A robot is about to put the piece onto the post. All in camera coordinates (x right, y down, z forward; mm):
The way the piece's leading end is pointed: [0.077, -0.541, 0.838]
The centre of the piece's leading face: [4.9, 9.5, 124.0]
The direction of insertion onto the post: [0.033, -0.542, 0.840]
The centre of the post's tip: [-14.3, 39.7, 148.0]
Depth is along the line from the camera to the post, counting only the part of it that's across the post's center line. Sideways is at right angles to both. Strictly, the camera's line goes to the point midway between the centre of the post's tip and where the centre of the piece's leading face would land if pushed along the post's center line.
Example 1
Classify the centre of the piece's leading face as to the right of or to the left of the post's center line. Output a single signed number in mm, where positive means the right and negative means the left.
16.0

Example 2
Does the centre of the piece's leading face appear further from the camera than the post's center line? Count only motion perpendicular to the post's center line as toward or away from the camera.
no

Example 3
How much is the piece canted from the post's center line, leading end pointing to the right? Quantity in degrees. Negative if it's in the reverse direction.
3
